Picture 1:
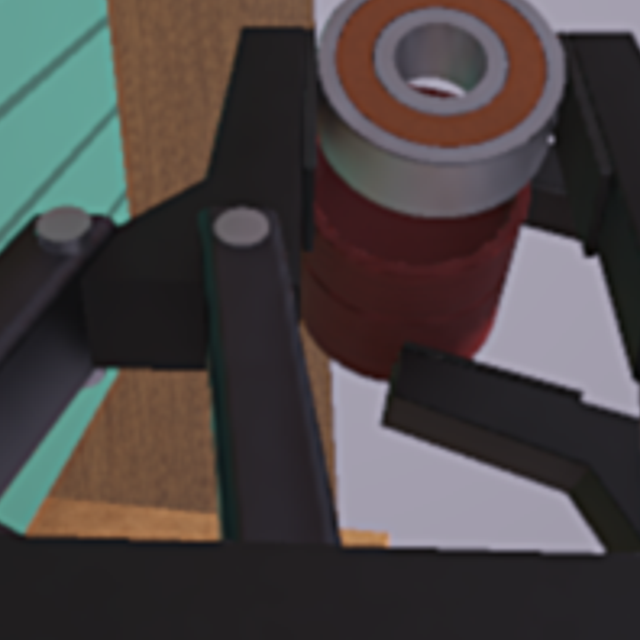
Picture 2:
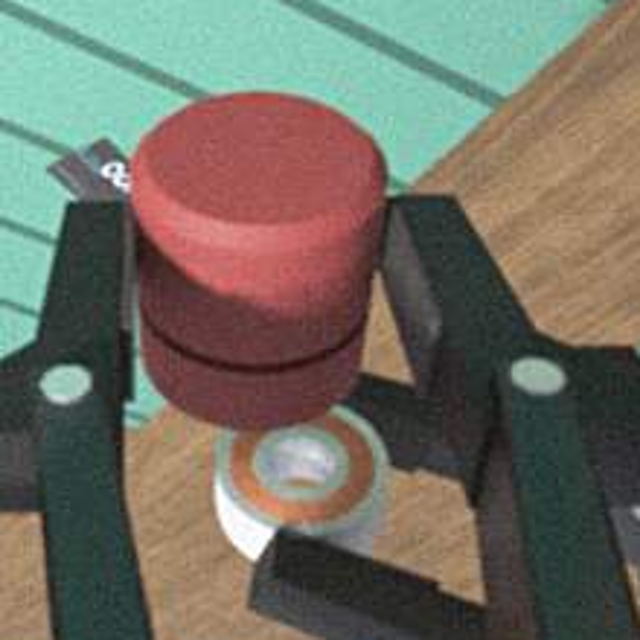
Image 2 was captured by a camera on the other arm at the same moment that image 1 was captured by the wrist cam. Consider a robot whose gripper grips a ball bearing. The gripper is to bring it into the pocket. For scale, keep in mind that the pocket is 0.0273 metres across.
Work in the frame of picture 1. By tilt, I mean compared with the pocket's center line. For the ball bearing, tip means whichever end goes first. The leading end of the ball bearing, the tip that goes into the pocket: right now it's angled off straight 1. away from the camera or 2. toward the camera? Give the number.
1
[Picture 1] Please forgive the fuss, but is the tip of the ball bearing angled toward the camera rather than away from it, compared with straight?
No
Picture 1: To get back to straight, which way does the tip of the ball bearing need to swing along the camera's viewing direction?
Toward the camera
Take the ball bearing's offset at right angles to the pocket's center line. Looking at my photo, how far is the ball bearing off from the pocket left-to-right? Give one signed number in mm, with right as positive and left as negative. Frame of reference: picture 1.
+1 mm
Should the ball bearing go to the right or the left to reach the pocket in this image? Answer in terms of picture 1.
The left
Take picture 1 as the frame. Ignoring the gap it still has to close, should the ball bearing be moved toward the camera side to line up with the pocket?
No
